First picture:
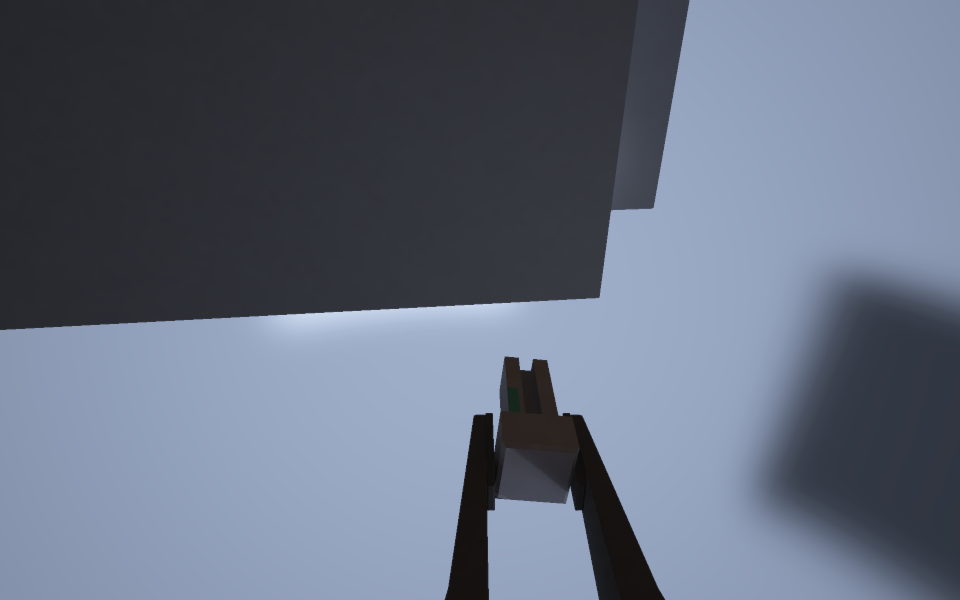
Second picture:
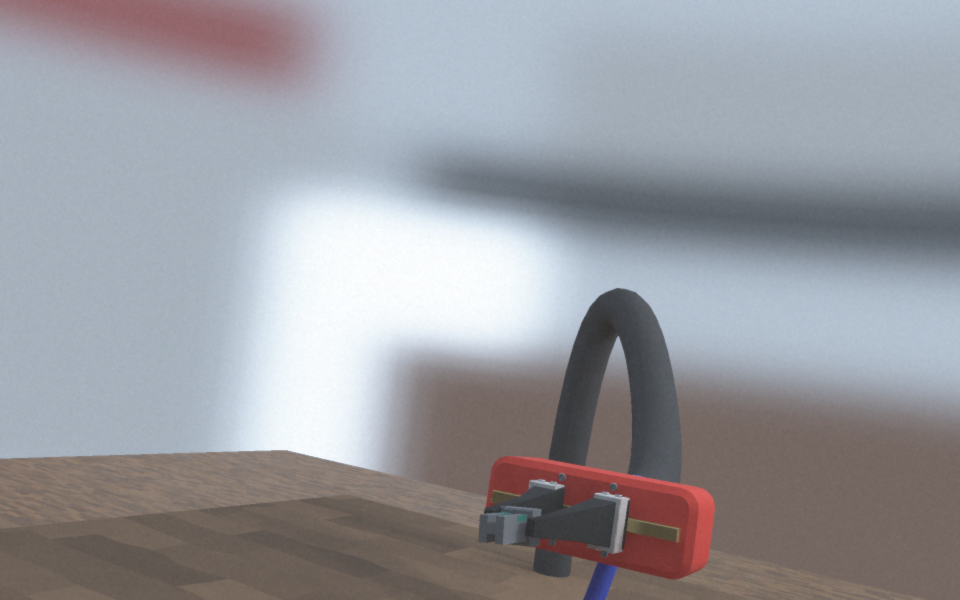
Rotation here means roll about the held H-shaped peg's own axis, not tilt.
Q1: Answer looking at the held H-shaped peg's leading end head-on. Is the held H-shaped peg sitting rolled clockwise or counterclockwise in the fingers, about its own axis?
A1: counterclockwise

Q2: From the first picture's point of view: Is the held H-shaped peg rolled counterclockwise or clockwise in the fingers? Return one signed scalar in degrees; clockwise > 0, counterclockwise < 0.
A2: 6

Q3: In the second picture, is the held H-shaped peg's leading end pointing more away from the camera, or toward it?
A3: toward

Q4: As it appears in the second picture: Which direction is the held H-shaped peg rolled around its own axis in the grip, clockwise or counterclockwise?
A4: counterclockwise
